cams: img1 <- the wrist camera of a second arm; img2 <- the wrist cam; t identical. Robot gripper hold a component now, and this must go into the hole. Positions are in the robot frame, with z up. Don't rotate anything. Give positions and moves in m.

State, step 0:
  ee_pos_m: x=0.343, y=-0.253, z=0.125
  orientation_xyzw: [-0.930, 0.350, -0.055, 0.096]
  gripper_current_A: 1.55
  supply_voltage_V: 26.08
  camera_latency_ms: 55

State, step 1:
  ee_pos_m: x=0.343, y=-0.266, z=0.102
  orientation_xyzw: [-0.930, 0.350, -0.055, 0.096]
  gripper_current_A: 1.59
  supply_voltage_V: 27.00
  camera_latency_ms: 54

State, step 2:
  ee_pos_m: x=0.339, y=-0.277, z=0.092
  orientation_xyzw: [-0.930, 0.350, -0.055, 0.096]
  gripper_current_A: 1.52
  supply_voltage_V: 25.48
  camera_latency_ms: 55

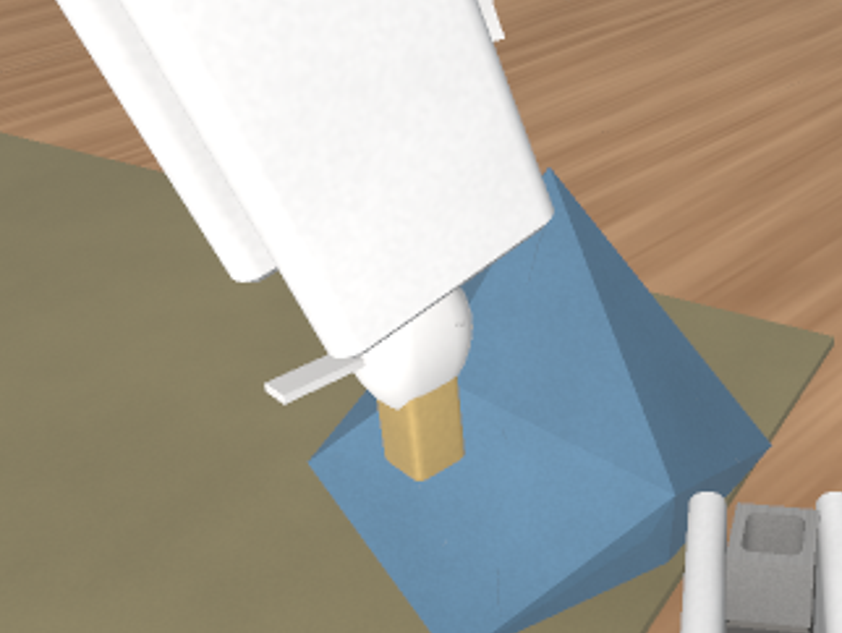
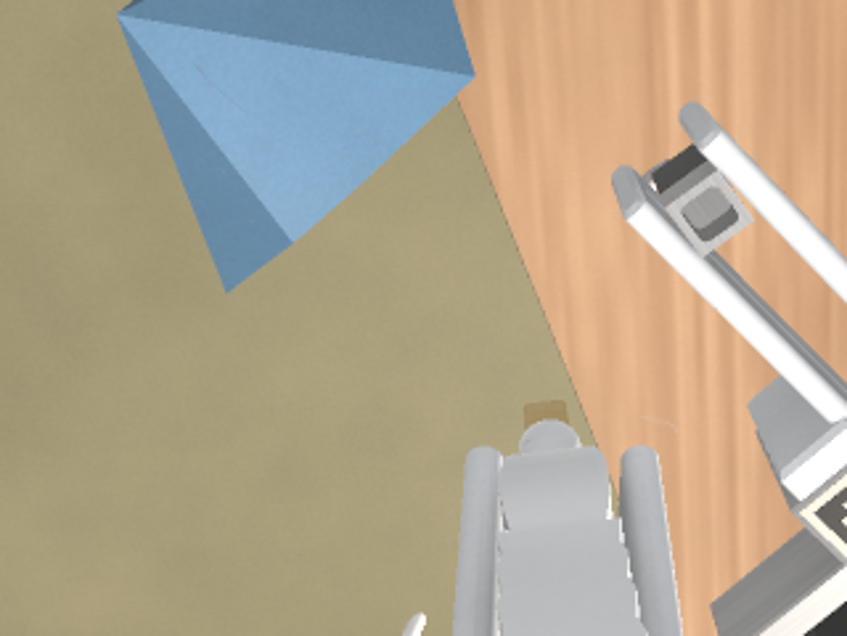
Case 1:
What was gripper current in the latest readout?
1.52 A
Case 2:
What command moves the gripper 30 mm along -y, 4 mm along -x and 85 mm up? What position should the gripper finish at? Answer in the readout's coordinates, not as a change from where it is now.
x=0.335, y=-0.307, z=0.177
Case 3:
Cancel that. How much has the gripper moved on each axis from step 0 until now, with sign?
x=-0.004, y=-0.024, z=-0.033
